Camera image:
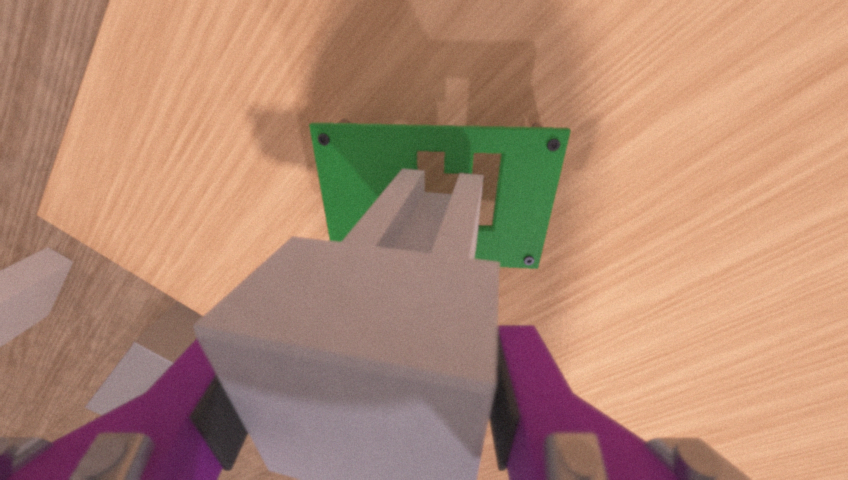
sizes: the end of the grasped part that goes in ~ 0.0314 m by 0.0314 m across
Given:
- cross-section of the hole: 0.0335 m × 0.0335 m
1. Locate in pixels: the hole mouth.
[456, 192]
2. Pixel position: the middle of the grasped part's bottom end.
[440, 209]
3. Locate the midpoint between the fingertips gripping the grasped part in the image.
[375, 353]
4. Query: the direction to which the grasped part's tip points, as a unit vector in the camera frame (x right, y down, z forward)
[0.22, -0.51, 0.83]
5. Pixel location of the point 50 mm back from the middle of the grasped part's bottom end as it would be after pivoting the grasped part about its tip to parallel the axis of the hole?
[434, 288]
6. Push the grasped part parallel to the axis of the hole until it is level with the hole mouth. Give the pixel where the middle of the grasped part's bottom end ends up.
[441, 201]
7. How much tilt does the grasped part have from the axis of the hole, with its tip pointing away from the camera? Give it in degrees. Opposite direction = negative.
-0.2
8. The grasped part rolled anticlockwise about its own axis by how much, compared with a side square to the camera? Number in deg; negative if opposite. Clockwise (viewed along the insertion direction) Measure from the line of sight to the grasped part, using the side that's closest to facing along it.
+17.8
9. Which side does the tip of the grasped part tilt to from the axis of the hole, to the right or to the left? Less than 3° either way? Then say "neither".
Right
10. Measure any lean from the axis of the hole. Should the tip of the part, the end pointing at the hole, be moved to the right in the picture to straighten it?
No
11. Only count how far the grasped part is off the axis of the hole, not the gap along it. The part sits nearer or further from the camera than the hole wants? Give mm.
Further, 4 mm.
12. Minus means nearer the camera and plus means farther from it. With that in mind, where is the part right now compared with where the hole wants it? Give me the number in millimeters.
+4 mm
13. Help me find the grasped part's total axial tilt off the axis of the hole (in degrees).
7.8°
